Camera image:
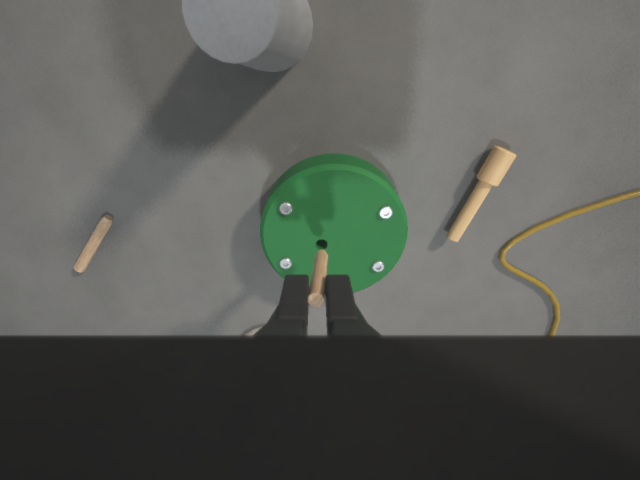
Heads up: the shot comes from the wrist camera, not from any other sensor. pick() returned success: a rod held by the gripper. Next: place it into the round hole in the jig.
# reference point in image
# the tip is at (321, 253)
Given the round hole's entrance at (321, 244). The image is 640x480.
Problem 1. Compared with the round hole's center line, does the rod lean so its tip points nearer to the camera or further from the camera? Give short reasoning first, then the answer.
Tip at (321, 253)
30 mm back along its center line: (317, 290)
If it were straight, that would be at (322, 298)
The difference has a component of 7.8 px nearer to the camera
At about 2.43 px/mm, that's 7.8 / 2.43 = 3.2 mm
Its rear end leans asin(3.2 / 30) = 6° that way, so its tip points further from the camera
Final answer: further
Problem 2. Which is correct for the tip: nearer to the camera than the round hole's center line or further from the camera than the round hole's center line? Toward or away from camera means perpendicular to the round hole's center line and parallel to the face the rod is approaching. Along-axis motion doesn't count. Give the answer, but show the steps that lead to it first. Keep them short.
Tip at (321, 253), round hole at (321, 244)
Gap along the axis ≈ 11.5 mm
Pushed straight in, it lands at (321, 239)
Its miss has a component of 4.8 px nearer to the camera
Scale that way ≈ 2.01 px/mm
Offset = 4.8 / 2.01 = 2.4 mm
Final answer: nearer
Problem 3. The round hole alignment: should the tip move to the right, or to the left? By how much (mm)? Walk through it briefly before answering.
Tip at (321, 253), round hole at (321, 244)
Gap along the axis ≈ 11.5 mm
Pushed straight in, it lands at (321, 239)
Its miss has a component of 0.1 px to the right
Scale that way ≈ 2.3 px/mm
Offset = 0.1 / 2.3 = 0.0 mm
Final answer: 0.0 mm
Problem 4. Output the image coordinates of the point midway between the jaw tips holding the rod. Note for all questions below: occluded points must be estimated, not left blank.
(317, 285)
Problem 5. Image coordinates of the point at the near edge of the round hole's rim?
(321, 239)
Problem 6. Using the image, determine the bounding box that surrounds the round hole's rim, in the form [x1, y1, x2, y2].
[315, 239, 327, 249]
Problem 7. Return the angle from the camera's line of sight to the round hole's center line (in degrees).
29°
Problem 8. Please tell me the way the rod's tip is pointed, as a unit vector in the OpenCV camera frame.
[0.06, -0.37, 0.92]
